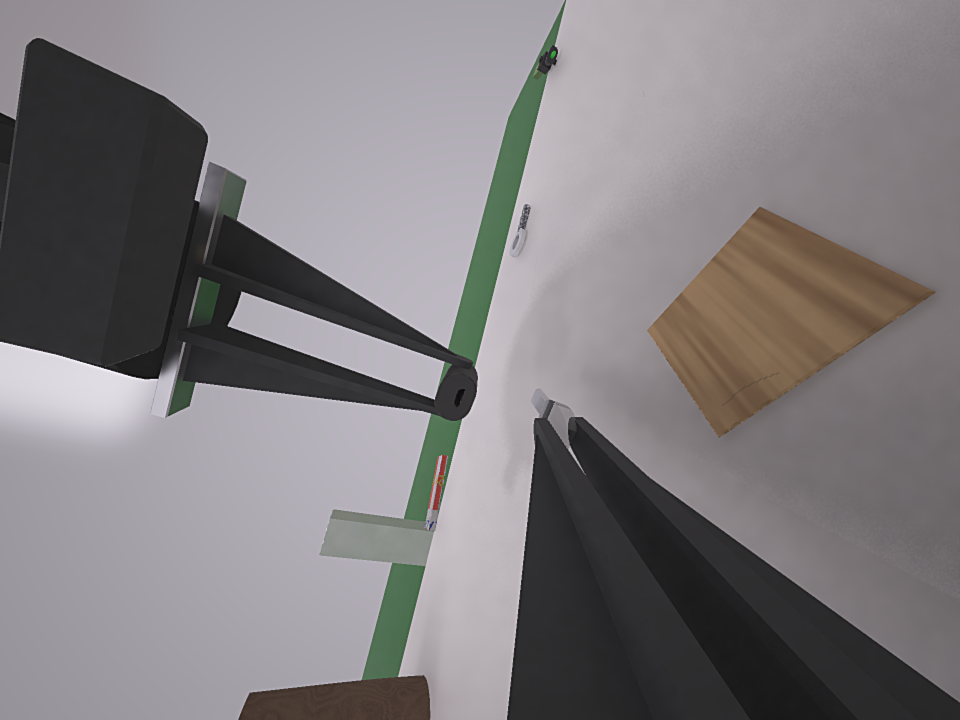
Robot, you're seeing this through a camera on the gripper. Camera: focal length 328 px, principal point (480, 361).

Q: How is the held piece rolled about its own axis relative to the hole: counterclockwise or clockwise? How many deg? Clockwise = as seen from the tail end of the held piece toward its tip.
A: 1° counterclockwise
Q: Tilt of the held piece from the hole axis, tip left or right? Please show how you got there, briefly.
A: Tip at (534, 395)
30 mm back along its center line: (559, 428)
If it were straight, that would be at (550, 423)
The difference has a component of 7.8 px right
At about 3.46 px/mm, that's 7.8 / 3.46 = 2.3 mm
Its tail end leans asin(2.3 / 30) = 4° that way, so its tip points left
=> Left
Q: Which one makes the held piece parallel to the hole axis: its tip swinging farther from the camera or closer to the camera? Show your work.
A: Tip at (534, 395)
30 mm back along its center line: (559, 428)
If it were straight, that would be at (550, 423)
The difference has a component of 5.2 px farther from the camera
At about 3.26 px/mm, that's 5.2 / 3.26 = 1.6 mm
Its tail end leans asin(1.6 / 30) = 3° that way, so its tip points closer to the camera
=> Farther
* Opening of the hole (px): (458, 397)
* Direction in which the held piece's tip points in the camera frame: [-0.07, -0.21, 0.97]
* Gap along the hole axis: 6.0 mm
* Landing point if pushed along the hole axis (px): (532, 391)
